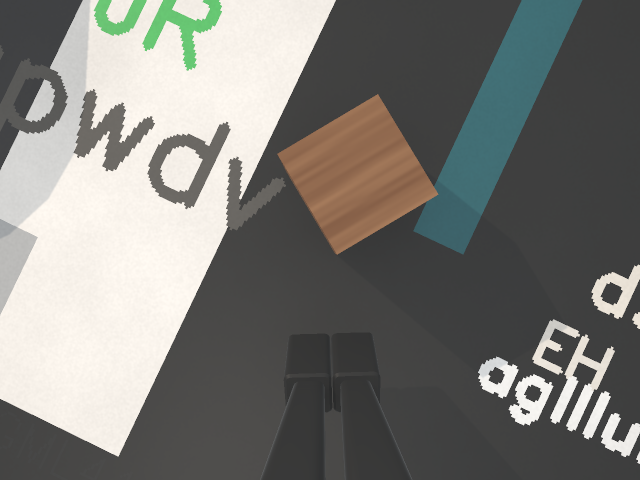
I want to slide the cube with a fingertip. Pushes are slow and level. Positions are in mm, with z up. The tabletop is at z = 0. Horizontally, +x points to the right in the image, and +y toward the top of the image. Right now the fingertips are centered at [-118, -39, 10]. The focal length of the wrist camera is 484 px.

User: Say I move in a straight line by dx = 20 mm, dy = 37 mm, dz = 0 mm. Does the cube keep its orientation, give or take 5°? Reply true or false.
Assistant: false

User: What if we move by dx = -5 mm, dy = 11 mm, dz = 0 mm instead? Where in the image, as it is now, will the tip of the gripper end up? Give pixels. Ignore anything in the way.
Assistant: [309, 302]

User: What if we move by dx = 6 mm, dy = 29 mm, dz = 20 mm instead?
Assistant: [362, 215]
